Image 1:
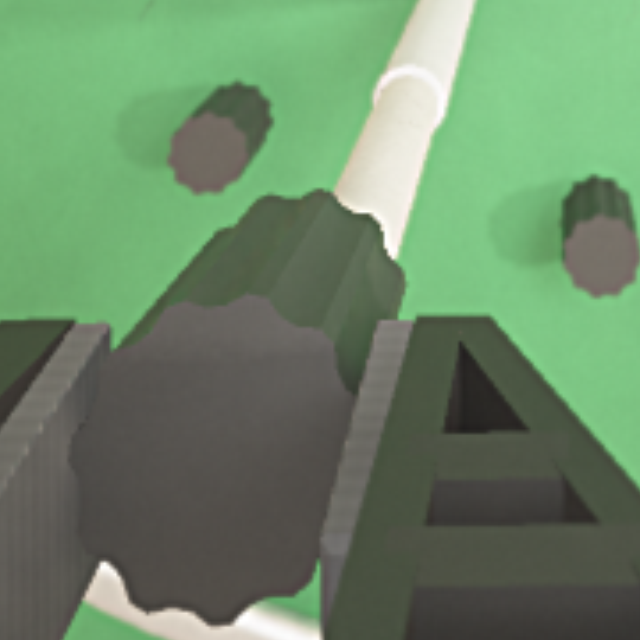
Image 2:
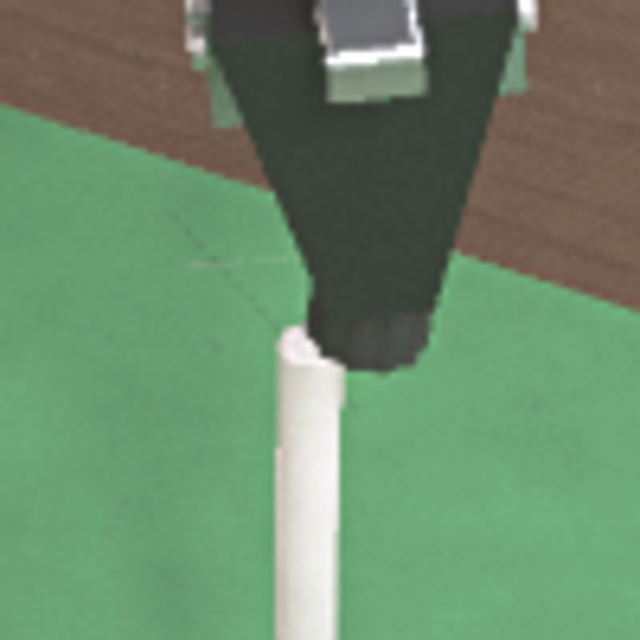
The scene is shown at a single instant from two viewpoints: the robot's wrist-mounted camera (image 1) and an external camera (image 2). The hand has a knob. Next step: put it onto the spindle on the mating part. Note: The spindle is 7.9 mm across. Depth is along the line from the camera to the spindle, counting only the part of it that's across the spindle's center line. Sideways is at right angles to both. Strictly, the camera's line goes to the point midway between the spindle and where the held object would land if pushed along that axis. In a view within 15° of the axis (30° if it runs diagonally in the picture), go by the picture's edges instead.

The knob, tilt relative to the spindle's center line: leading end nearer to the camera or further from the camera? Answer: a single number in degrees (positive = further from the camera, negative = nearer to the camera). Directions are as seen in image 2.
0.2
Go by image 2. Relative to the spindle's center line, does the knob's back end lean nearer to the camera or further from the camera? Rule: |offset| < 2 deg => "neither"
neither
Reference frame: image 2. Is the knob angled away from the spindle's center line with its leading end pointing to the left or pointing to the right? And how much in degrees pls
Left, 6.2 deg
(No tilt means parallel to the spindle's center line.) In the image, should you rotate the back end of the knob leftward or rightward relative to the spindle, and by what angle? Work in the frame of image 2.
Leftward, 6.2°
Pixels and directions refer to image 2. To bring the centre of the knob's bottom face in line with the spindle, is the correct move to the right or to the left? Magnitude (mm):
Left, 6.7 mm
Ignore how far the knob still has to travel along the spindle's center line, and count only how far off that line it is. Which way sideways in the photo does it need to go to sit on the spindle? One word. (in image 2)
left
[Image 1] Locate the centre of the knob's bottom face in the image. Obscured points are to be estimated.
(297, 305)
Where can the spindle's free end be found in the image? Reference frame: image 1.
(296, 400)
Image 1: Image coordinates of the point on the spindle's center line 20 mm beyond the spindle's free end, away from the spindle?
(212, 623)
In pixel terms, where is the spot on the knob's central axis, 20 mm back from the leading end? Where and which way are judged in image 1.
(221, 451)
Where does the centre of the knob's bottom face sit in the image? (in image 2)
(365, 333)
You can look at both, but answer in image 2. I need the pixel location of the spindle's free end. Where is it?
(310, 340)
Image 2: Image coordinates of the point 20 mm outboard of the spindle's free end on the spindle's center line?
(313, 213)
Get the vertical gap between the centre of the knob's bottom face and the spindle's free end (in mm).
1.0 mm
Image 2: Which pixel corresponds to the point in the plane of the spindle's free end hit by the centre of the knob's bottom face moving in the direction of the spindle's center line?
(365, 339)
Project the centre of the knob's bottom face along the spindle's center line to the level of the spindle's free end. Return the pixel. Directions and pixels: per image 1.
(300, 298)
